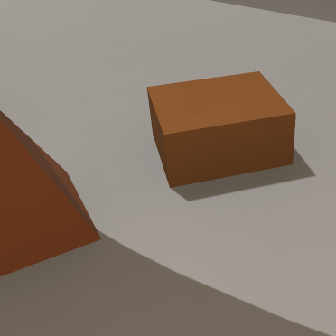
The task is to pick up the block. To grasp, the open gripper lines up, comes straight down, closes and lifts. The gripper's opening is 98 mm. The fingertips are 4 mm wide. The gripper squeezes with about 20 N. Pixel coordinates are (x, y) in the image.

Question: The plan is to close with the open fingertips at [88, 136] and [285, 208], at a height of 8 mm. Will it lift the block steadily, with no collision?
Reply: No.
